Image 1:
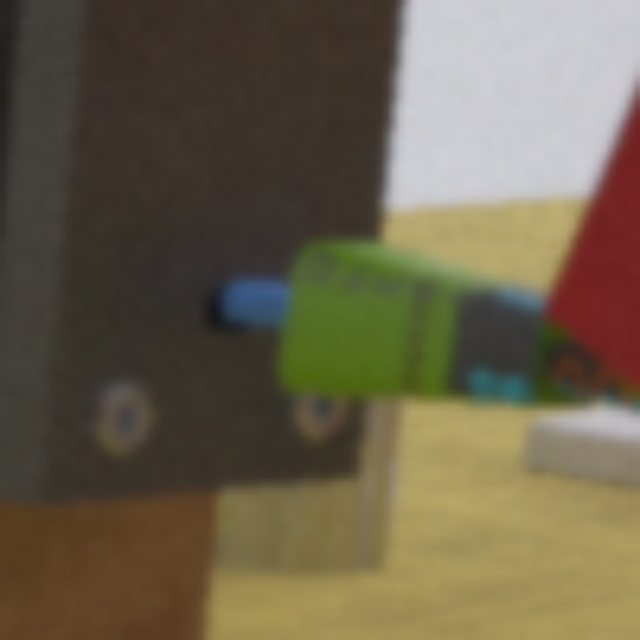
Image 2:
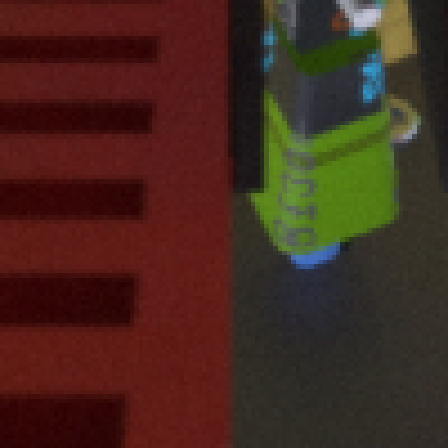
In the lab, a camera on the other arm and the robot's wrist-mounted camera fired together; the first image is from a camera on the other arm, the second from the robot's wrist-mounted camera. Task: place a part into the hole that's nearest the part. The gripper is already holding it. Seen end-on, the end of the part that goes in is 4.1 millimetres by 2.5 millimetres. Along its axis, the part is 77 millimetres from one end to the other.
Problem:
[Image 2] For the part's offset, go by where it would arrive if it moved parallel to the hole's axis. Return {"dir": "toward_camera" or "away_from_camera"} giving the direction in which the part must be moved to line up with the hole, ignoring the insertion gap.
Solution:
{"dir": "away_from_camera"}
